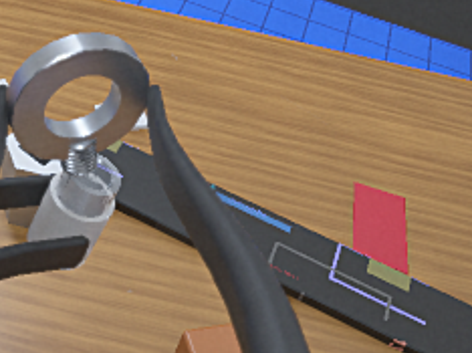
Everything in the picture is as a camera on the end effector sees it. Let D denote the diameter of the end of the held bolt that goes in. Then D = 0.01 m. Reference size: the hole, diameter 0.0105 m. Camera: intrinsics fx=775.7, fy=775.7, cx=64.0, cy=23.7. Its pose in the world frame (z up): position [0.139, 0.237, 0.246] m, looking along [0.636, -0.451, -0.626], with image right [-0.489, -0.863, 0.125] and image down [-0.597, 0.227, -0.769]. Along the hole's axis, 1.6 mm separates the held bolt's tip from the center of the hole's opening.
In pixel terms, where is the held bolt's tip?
(78, 163)
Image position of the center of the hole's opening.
(93, 172)
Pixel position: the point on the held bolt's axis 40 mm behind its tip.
(78, 42)
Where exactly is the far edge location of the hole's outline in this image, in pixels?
(99, 161)
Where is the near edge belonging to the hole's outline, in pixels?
(88, 185)
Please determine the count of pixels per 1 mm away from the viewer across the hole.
2.6
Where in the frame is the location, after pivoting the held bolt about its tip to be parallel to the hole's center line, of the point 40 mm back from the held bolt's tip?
(136, 45)
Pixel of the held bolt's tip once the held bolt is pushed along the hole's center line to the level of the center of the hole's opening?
(76, 167)
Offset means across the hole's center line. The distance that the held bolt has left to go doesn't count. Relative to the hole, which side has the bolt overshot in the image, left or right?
Left
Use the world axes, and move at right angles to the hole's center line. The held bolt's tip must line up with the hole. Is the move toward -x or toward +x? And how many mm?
-x, 2.8 mm
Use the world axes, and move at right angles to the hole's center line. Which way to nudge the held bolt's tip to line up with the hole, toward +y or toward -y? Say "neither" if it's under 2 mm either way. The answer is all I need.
-y
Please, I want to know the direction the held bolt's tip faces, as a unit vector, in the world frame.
[-0.09, -0.10, -0.99]
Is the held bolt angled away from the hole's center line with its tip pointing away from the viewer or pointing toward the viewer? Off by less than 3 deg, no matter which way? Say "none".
away
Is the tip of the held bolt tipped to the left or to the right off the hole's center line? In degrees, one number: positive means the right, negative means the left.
17
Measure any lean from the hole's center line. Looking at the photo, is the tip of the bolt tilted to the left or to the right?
To the right.
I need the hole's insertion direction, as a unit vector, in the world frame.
[0.03, 0.22, -0.98]
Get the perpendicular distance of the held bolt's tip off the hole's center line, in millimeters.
4.8 mm
